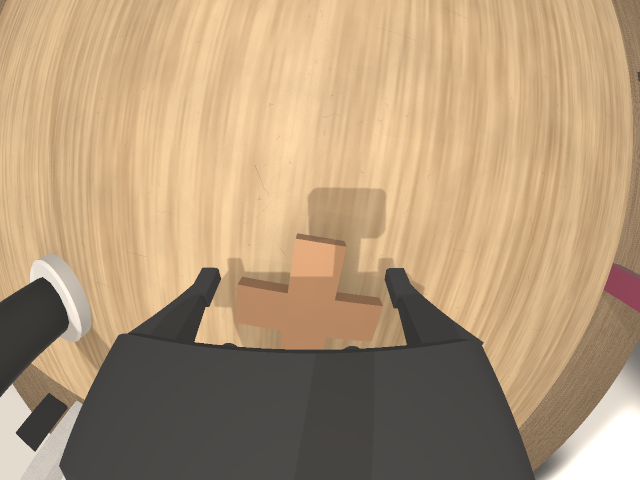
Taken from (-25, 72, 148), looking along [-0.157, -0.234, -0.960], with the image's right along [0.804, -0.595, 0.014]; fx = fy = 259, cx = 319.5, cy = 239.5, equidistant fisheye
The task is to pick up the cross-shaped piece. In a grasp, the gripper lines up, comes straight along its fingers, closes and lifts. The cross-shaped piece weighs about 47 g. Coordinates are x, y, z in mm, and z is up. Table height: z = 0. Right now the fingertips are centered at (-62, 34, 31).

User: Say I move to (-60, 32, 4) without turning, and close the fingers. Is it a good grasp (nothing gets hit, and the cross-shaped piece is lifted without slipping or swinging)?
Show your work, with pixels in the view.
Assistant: Open fingertips: (239, 255) and (378, 255)
Their height above the table: 4 mm
Way in: clear.
The fingers overlap it by 9 mm from their tips.
Width at the pads: 28 mm
Once gripped, the pads press on it about 5° from head-on.
Weight: about 47 g
Center of mass: (307, 311)
The pads can hold that.
Answer: Yes.

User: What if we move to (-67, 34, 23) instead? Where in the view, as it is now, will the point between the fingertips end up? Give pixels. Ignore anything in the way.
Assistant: (295, 273)

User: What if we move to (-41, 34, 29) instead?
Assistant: (336, 249)
